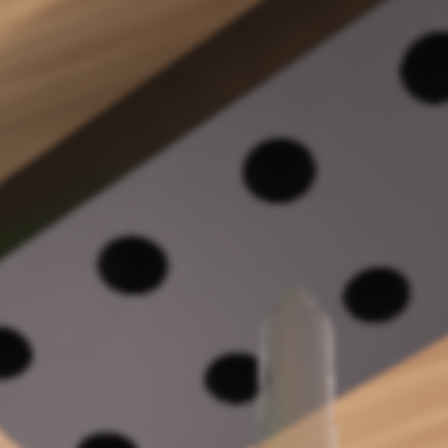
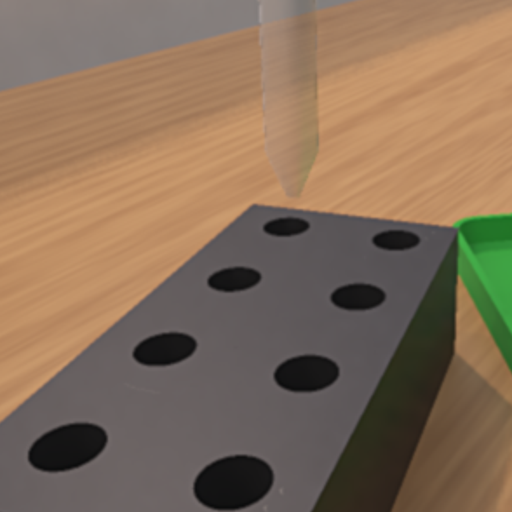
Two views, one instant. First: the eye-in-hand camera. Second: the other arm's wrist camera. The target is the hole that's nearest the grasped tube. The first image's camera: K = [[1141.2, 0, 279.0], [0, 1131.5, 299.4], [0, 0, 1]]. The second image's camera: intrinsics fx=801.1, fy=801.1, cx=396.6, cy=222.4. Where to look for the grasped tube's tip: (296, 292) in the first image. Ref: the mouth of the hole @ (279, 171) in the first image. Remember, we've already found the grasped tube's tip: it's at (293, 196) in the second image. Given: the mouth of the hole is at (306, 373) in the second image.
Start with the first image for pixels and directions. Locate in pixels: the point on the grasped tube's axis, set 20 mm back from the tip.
(296, 385)
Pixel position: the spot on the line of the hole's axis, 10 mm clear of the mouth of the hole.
(283, 199)
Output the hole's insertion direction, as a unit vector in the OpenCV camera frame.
[-0.06, -0.54, 0.84]
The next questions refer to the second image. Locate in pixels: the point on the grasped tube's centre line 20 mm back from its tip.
(289, 81)
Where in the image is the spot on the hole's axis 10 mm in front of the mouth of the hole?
(304, 328)
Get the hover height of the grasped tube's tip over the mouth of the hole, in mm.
36.9
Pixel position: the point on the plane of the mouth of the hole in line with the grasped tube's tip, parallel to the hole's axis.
(304, 371)
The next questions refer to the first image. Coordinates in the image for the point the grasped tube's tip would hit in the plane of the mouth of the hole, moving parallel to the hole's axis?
(279, 175)
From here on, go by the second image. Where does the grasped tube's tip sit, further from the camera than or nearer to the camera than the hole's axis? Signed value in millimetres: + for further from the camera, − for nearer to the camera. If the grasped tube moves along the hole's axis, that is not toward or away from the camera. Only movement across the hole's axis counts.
0.6
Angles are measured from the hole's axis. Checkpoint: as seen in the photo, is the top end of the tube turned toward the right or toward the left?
right
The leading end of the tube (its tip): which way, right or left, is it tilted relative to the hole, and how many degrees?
Left, 2°
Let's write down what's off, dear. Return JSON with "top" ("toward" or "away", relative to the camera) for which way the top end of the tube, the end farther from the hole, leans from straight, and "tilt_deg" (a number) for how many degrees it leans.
{"top": "away", "tilt_deg": 6}
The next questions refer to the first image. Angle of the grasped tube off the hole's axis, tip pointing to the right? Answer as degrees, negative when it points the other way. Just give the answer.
5
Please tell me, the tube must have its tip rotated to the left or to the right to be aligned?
To the left.
